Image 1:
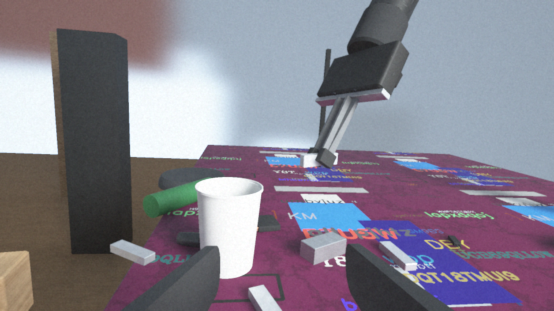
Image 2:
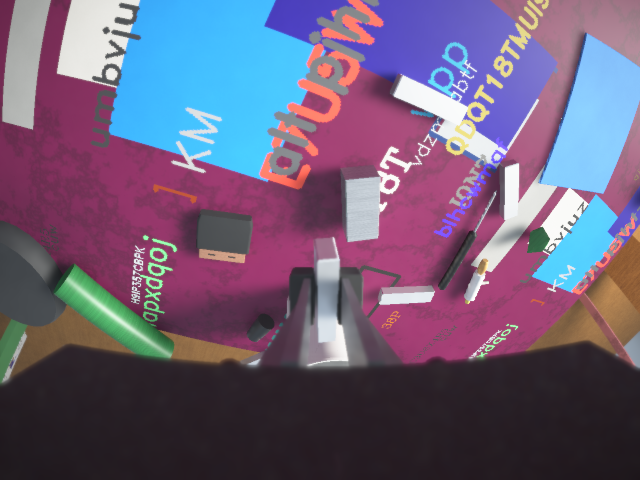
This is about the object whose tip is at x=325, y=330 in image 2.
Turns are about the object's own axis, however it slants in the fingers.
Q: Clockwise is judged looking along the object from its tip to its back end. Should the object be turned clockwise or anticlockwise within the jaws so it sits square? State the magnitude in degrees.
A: 7° anticlockwise
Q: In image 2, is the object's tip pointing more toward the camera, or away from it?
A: Away
